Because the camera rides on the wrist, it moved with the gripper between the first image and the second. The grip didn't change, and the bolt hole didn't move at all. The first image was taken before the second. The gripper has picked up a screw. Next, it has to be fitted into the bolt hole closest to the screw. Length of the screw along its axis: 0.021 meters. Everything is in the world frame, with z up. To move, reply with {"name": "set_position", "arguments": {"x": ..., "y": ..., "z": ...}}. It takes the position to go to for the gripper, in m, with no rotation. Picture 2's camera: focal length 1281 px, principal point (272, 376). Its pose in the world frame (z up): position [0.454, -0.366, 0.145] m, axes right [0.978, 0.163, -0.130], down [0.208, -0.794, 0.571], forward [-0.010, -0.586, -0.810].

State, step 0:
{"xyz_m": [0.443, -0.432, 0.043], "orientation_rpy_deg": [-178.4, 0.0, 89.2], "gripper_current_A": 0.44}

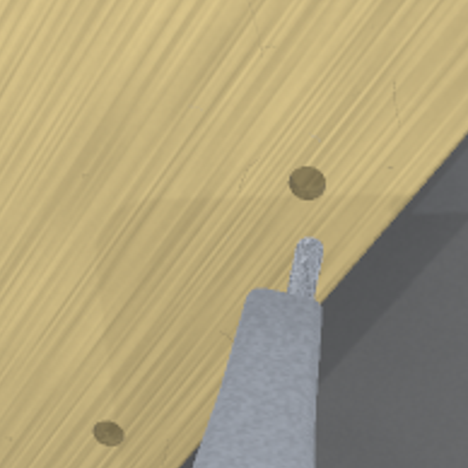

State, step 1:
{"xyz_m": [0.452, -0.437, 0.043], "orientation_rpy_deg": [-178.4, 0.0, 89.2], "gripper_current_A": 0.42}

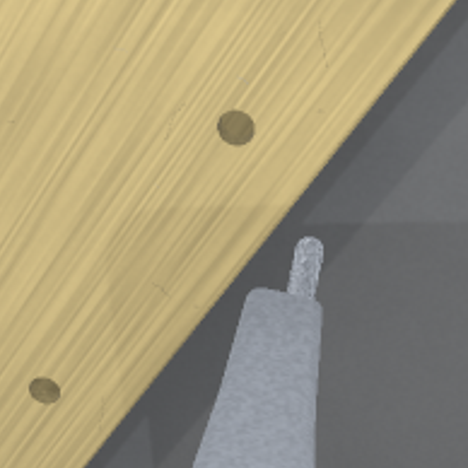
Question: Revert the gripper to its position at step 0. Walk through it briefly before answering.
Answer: Now at [0.452, -0.437, 0.043]
Move by [-0.009, 0.005, 0.000]
x: 0.452 - 0.009 = 0.443
y: -0.437 + 0.005 = -0.432
z: 0.043 + 0.000 = 0.043
So: {"name": "set_position", "arguments": {"x": 0.443, "y": -0.432, "z": 0.043}}
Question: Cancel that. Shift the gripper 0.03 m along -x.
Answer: {"name": "set_position", "arguments": {"x": 0.422, "y": -0.437, "z": 0.043}}
